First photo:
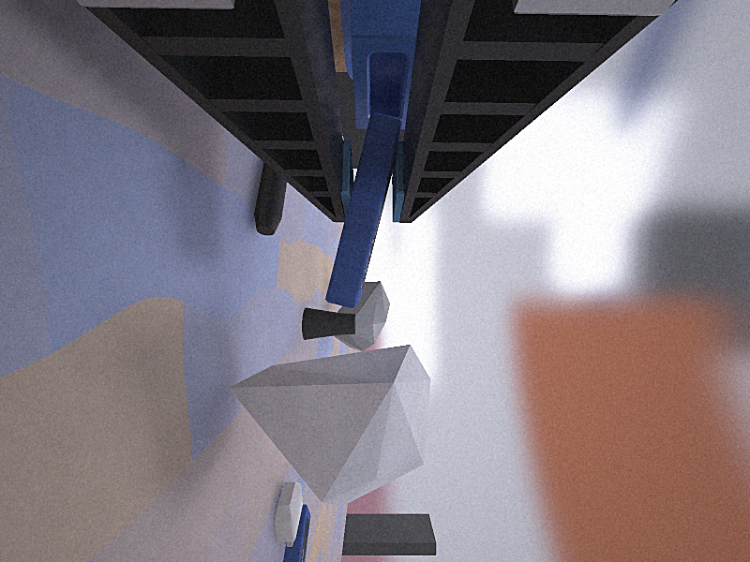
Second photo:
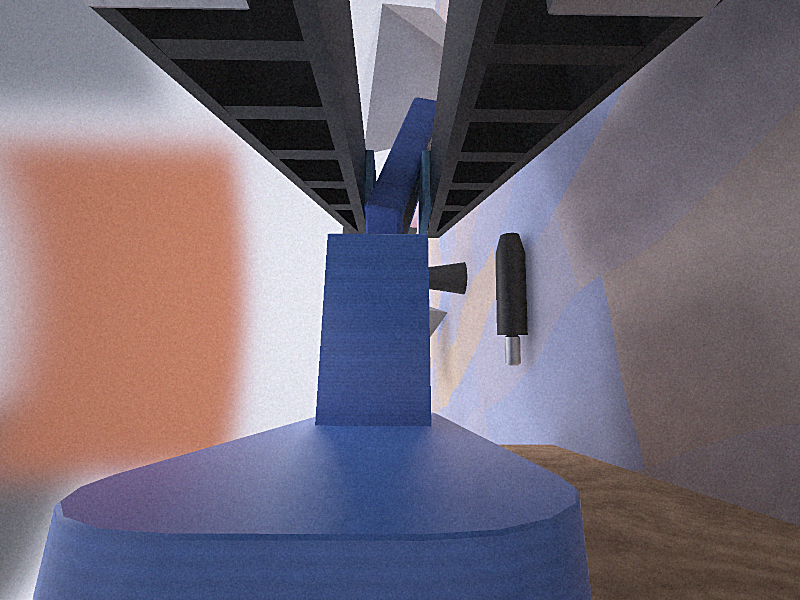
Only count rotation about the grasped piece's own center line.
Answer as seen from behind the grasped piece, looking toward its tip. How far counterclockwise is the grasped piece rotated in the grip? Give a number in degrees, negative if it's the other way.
2
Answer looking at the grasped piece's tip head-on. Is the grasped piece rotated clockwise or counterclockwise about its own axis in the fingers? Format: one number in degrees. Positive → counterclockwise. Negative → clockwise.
-2
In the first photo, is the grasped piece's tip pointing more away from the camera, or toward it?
away
